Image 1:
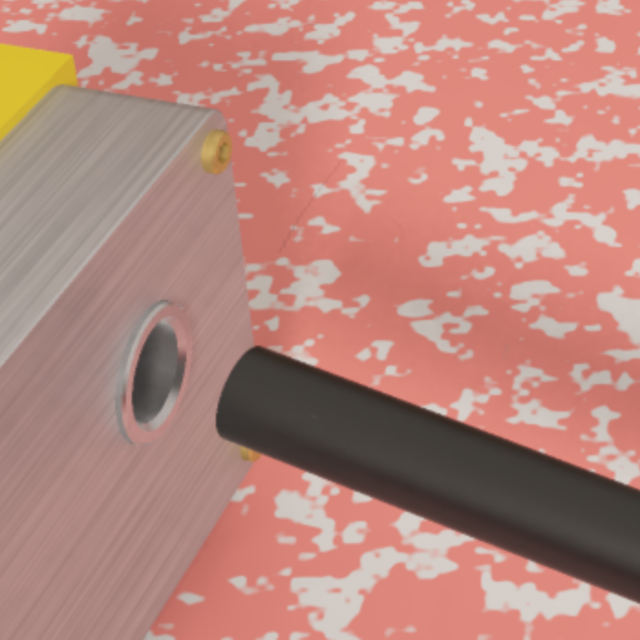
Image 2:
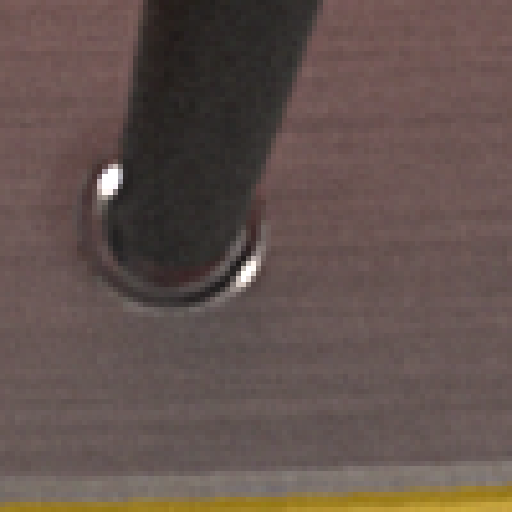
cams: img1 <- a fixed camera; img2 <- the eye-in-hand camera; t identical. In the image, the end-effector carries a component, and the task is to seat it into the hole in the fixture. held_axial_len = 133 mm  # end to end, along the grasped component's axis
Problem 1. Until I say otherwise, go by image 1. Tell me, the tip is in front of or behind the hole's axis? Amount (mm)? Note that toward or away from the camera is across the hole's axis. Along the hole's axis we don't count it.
2 mm in front

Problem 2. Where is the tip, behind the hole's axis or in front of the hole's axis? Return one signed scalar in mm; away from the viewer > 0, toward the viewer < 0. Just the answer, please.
-2

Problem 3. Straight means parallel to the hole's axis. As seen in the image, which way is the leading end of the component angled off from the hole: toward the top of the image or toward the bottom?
top

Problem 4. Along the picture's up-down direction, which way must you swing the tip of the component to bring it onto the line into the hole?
Downward
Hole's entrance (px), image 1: (160, 373)
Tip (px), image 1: (242, 392)
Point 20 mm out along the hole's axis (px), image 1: (300, 401)
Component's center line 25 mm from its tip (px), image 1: (414, 458)
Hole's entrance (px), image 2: (170, 218)
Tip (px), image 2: (180, 203)
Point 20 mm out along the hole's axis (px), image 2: (156, 173)
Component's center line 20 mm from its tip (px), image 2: (198, 132)
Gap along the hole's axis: 13 mm
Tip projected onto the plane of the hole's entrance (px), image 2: (187, 230)
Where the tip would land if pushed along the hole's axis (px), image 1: (152, 374)

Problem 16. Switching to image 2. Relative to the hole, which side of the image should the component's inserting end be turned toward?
Right

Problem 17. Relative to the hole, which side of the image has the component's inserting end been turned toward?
Left
